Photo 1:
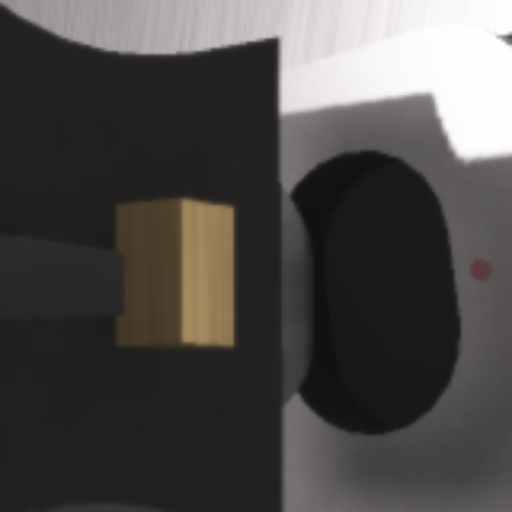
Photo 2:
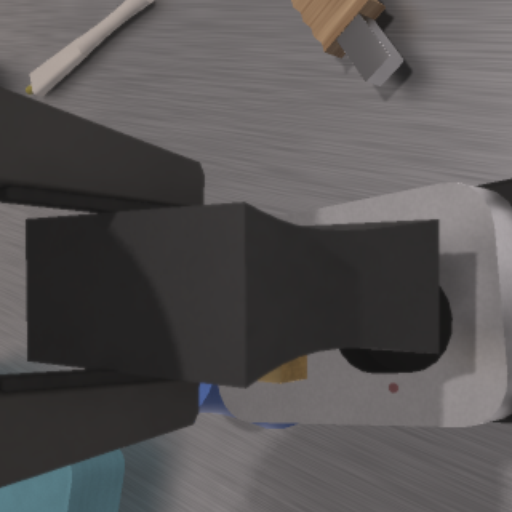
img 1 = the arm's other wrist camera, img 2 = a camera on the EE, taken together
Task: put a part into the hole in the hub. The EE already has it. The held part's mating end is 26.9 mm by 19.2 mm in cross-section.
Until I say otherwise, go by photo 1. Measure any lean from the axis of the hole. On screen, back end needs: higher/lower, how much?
Lower, 2°
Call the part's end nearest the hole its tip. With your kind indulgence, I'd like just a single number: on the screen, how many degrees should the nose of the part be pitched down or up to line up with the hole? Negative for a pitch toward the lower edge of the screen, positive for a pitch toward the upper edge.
+2°
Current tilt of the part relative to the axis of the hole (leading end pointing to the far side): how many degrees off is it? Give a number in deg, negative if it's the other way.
1
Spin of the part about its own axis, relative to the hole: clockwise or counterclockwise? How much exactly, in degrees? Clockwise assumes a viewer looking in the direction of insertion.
6° clockwise
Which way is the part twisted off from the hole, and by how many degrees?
Clockwise, 6°
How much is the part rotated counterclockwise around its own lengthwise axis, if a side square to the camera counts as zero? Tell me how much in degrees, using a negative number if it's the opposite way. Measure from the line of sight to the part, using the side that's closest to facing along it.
8
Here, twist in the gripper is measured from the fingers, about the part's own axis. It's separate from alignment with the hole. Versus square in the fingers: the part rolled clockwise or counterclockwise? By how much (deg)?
0°
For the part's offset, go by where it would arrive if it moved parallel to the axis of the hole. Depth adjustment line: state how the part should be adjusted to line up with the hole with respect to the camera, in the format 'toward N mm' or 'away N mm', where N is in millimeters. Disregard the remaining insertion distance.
toward 7.2 mm
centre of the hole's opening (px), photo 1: (362, 292)
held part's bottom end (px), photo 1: (239, 302)
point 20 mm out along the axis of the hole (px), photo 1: (239, 285)
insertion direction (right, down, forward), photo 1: [0.67, 0.03, 0.74]
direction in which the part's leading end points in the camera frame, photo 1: [0.65, 0.06, 0.76]
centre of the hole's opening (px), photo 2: (389, 322)
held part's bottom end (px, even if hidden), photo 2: (356, 284)
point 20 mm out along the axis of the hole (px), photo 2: (326, 325)
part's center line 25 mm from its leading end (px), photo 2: (270, 287)
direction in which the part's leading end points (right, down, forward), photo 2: [0.65, -0.02, 0.76]
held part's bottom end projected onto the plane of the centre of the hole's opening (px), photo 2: (385, 284)
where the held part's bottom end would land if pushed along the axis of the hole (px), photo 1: (298, 305)
